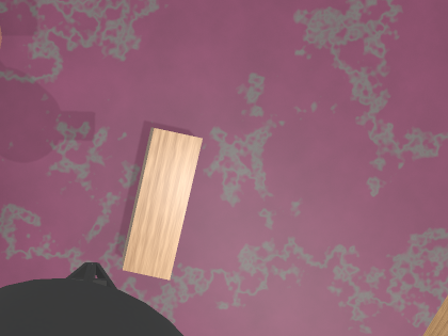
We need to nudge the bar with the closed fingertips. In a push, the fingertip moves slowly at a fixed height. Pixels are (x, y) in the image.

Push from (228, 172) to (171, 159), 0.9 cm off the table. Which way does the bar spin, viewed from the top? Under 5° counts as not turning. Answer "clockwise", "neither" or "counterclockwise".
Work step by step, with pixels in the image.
In the image, it goes mostly left.
The center of mass is at (160, 201).
The push's line passes above the center of mass.
Pushing left, above the center of mass, turns it counterclockwise.
Answer: counterclockwise
